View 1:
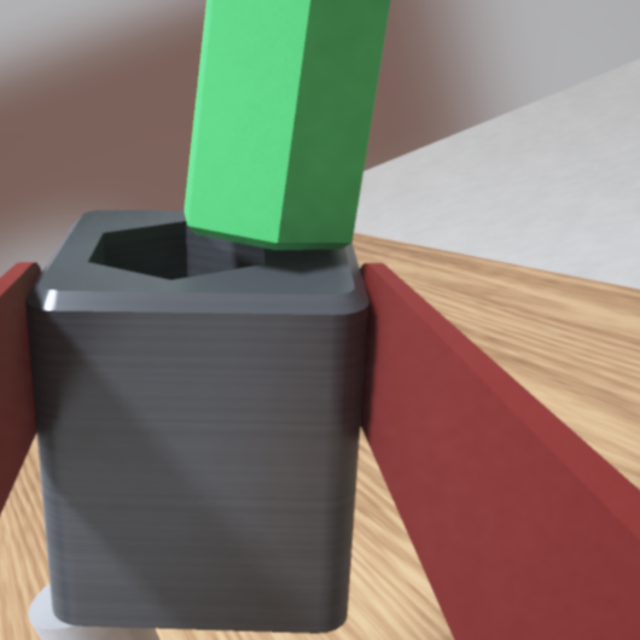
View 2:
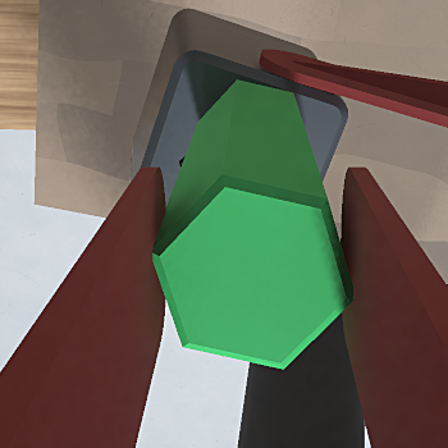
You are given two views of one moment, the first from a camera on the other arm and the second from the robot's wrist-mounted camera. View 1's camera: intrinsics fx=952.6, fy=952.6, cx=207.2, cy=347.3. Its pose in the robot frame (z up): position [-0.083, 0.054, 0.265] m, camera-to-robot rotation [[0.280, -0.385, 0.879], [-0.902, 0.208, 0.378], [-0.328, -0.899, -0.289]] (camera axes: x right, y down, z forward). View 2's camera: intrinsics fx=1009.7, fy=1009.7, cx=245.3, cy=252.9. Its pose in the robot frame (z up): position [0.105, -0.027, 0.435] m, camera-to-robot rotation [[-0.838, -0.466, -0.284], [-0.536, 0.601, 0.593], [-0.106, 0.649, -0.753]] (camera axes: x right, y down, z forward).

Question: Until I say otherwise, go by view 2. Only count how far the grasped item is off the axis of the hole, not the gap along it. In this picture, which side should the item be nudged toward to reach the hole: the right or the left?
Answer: It should be nudged toward the left.
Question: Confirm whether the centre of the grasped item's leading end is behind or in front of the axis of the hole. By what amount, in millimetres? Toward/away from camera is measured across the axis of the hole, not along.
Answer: 11 mm in front
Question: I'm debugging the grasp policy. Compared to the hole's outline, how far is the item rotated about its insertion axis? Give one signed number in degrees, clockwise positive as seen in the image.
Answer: -6°
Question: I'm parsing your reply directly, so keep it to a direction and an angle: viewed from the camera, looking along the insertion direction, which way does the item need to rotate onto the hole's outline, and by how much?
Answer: clockwise 6°
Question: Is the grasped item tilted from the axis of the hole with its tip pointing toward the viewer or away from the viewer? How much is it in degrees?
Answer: 10° away
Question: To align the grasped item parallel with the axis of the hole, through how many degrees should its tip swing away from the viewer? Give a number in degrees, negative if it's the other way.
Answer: -10
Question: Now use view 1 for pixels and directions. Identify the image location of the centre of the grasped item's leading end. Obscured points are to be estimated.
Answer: [264, 234]
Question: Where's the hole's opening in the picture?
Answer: [179, 247]
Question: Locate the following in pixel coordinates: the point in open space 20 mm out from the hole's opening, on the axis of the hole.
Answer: [177, 110]
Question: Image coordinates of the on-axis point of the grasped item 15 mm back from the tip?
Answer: [277, 130]
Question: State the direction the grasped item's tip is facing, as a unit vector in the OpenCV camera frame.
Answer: [-0.11, 0.95, 0.28]
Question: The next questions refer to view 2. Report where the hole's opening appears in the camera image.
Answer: [235, 178]
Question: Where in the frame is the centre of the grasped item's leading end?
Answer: [253, 134]
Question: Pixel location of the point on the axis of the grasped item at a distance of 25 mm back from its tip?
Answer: [253, 152]
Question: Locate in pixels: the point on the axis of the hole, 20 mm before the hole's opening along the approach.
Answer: [242, 209]
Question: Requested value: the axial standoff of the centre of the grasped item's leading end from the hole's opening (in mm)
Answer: 2
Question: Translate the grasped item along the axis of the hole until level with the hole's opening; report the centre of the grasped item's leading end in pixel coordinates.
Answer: [253, 131]
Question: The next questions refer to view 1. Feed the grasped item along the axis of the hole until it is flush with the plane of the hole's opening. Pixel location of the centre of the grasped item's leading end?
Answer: [263, 248]
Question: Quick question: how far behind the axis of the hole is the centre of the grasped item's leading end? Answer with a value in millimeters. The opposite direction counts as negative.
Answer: 0
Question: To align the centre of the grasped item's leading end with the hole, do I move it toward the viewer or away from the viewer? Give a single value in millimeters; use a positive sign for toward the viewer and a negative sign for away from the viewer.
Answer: 0
